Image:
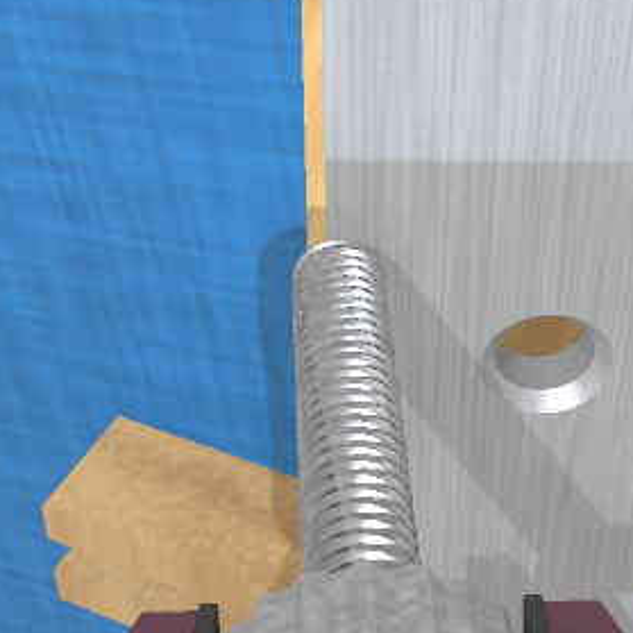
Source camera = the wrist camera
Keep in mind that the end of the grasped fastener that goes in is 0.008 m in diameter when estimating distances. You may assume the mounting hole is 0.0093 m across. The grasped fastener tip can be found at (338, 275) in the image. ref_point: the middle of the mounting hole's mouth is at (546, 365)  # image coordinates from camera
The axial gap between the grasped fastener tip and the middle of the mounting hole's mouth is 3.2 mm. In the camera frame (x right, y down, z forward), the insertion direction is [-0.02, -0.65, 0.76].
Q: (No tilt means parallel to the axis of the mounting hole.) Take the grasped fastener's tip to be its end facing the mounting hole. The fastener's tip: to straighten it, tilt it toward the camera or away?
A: Toward, by 6°.

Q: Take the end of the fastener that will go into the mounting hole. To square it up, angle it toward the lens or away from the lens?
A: Toward the lens

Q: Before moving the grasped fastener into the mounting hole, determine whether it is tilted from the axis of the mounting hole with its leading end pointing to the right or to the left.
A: Left

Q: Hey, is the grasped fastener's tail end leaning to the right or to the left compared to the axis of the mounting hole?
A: Right

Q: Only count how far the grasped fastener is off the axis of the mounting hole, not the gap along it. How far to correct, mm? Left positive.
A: -17.6 mm

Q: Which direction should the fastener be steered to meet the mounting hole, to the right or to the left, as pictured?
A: It should be steered to the right.

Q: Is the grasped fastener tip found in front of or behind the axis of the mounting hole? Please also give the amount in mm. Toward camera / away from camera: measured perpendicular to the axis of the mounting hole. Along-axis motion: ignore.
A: 15.5 mm in front

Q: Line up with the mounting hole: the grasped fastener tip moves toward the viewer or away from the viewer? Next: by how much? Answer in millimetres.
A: 15.5 mm away

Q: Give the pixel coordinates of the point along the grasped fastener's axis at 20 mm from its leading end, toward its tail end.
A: (349, 422)

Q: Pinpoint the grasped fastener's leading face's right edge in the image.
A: (383, 270)

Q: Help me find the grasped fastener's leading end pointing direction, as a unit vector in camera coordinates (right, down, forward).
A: [-0.06, -0.56, 0.82]

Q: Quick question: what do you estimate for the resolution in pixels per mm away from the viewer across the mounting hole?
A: 7.9

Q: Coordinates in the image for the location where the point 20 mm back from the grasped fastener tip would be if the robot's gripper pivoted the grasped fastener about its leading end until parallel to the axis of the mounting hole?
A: (339, 445)

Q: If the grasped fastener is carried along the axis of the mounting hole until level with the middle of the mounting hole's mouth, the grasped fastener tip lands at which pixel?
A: (338, 252)
